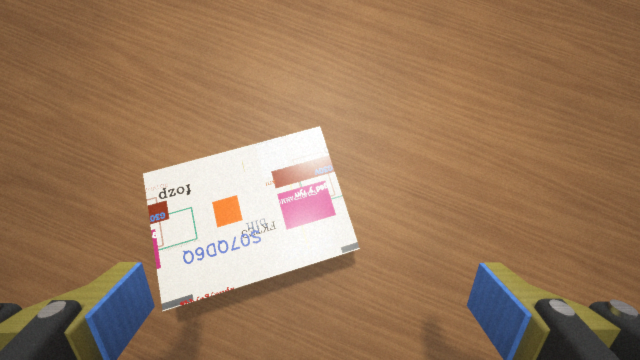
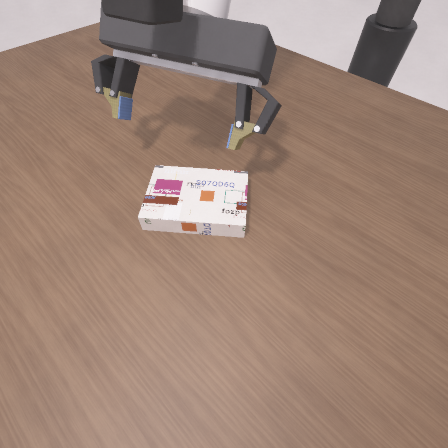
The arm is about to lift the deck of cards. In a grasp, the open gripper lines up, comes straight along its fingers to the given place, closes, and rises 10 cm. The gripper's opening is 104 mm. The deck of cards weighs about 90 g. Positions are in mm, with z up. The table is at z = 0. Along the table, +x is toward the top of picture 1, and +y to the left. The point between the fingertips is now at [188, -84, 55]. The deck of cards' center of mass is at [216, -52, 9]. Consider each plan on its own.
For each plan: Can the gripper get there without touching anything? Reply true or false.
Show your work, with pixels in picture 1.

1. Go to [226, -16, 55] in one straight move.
Path of the gripper's tip: [313, 284] to [120, 170]
Height above the table: 55 mm to 55 mm
Nothing is in the way.
Answer: true

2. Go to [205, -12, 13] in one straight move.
Path of the gripper's tip: [313, 284] to [167, 234]
Height above the table: 55 mm to 13 mm
After 64 mm, a finger hits the deck of cards at [322, 259].
Answer: false
